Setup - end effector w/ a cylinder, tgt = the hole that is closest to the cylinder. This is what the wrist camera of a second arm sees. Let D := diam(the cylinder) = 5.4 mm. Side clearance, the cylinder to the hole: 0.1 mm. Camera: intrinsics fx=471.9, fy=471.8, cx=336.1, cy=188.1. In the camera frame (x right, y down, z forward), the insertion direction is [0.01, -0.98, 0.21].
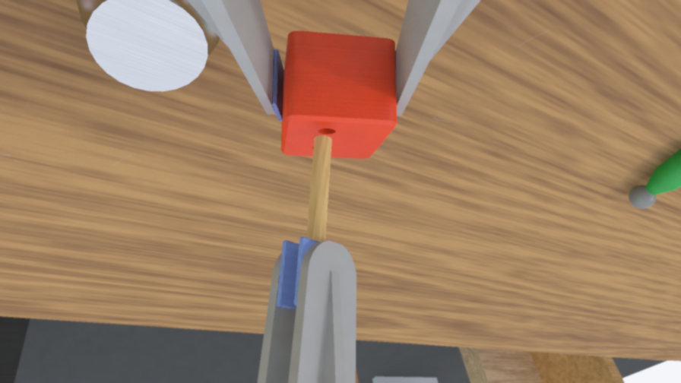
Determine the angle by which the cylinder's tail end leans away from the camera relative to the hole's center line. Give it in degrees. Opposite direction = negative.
-9
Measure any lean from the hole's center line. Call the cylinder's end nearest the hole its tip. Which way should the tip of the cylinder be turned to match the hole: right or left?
Left
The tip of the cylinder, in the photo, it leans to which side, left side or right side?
right
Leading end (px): (323, 139)
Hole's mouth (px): (326, 131)
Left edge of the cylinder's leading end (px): (314, 138)
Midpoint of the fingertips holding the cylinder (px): (317, 245)
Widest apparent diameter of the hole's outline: 18 px
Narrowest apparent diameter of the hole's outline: 6 px
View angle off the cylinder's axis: 63 deg
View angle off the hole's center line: 71 deg
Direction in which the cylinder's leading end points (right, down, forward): [0.06, -0.93, 0.35]
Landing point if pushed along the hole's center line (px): (323, 129)
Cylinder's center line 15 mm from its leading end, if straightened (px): (322, 186)
